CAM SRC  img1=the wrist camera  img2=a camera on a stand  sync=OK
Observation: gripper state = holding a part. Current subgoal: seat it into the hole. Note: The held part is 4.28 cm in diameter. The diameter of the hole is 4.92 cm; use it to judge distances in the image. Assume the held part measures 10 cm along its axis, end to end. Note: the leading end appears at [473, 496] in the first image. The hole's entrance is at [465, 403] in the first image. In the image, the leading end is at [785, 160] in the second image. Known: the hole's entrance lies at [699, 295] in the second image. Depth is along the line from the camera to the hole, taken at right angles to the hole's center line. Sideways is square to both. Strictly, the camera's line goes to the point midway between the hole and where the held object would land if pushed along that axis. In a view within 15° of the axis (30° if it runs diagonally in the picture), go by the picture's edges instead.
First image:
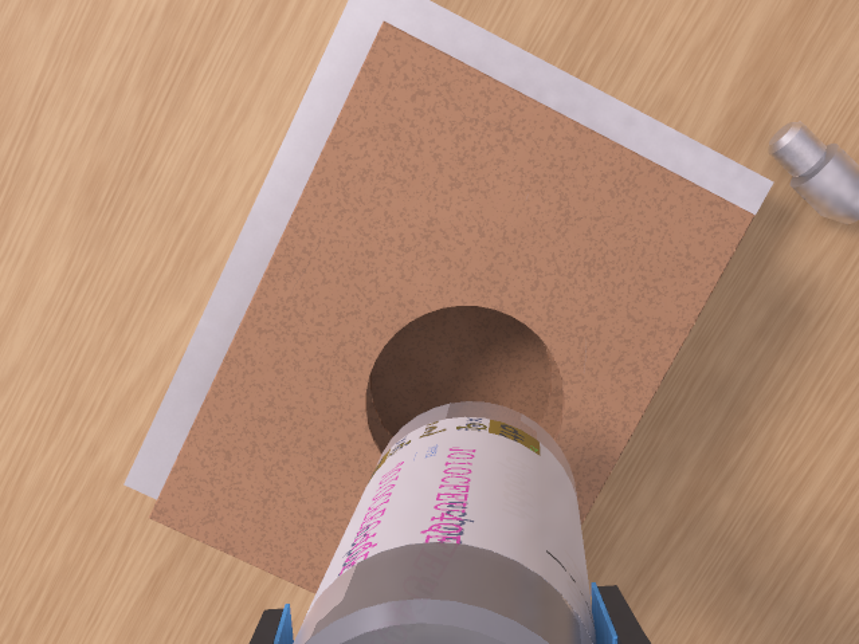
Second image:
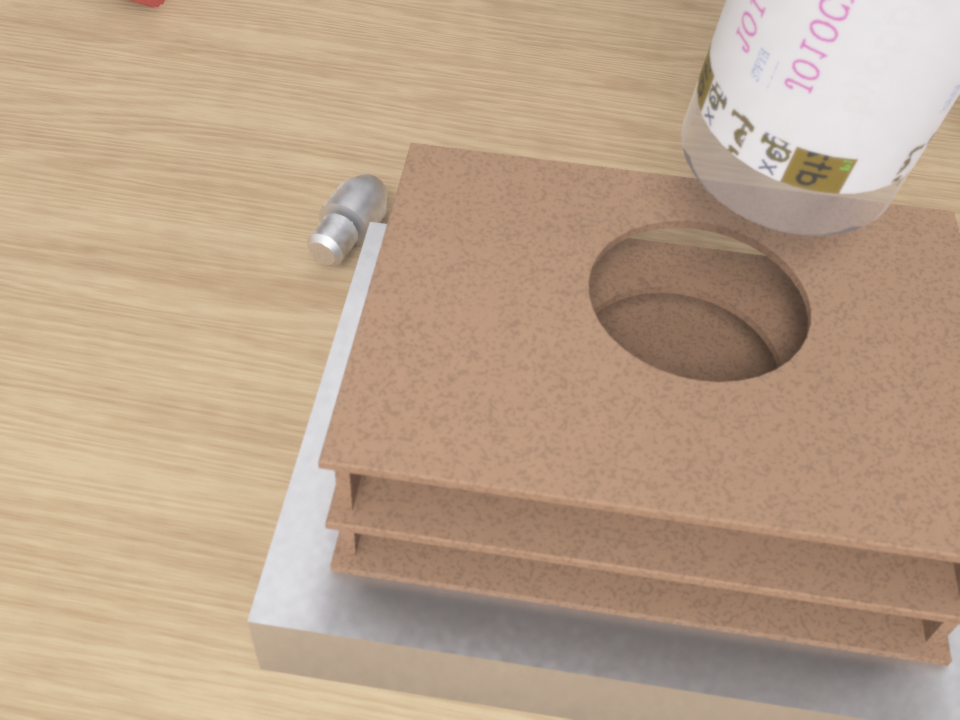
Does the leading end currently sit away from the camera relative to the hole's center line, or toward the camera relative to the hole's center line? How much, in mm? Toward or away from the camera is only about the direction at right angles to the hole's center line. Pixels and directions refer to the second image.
away, 7.0 mm
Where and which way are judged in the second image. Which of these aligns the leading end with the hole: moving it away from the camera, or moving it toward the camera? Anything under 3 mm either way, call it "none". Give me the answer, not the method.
toward
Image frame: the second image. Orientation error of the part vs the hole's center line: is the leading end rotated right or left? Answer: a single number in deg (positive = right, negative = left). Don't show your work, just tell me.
-4.8
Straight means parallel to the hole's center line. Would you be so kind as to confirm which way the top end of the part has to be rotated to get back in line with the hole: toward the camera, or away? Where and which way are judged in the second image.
Away
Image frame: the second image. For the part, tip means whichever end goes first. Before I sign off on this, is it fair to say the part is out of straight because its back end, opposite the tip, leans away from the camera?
No
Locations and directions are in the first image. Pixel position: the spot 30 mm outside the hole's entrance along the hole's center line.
[471, 440]
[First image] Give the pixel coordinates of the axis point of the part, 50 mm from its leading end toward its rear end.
[455, 613]
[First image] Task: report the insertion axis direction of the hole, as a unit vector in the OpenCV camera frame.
[-0.01, -0.19, 0.98]
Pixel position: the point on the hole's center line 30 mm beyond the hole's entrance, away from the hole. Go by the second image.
[731, 191]
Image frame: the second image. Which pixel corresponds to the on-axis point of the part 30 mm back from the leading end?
[845, 35]
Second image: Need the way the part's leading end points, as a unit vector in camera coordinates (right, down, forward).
[-0.09, 0.56, 0.83]
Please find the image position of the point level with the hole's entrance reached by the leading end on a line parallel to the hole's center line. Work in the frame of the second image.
[740, 285]
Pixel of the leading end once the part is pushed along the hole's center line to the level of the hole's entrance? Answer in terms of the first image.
[465, 445]
